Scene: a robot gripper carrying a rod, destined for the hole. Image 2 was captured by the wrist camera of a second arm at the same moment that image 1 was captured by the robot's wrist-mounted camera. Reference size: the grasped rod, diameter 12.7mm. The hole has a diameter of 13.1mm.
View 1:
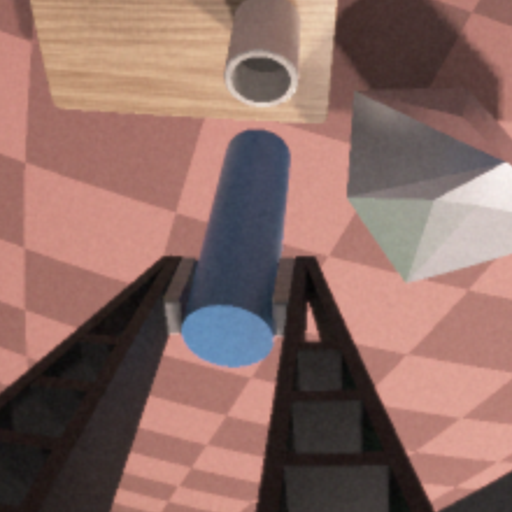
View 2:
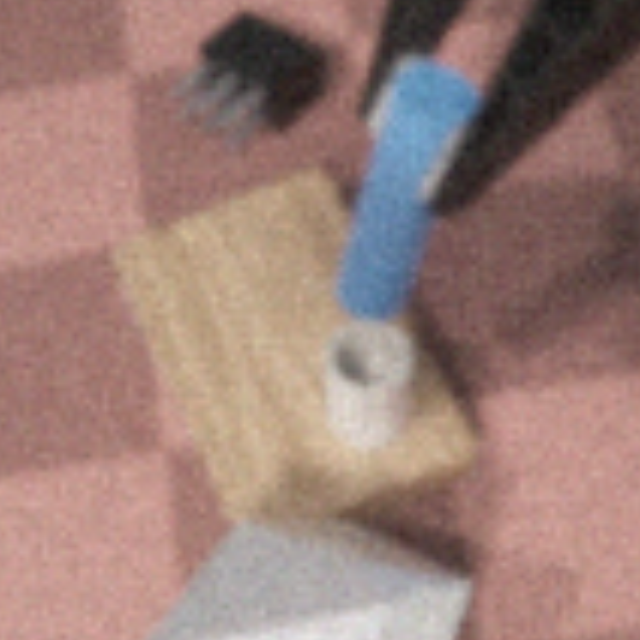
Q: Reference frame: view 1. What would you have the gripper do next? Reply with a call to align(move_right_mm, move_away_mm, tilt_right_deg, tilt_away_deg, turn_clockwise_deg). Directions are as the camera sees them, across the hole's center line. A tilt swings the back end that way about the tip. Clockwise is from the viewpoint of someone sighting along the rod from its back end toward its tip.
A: align(-1.1, 0.3, 2, 14, 0)
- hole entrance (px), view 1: [260, 80]
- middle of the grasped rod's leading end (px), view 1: [258, 157]
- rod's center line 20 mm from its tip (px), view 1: [247, 220]
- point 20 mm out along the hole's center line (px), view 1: [253, 145]
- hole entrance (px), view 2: [368, 357]
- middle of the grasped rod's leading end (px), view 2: [371, 293]
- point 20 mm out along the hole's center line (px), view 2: [367, 299]
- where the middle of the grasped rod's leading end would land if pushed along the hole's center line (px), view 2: [371, 361]
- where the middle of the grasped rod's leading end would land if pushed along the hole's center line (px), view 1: [266, 79]
